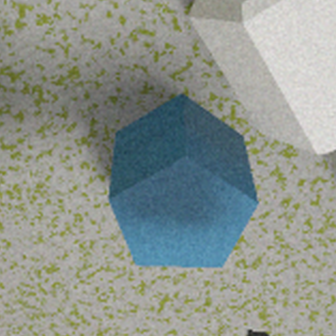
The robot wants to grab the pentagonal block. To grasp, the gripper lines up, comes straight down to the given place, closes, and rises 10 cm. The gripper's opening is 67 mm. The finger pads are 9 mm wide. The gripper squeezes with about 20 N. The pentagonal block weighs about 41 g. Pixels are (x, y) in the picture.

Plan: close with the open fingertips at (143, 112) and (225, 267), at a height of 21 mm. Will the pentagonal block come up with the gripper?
Yes.
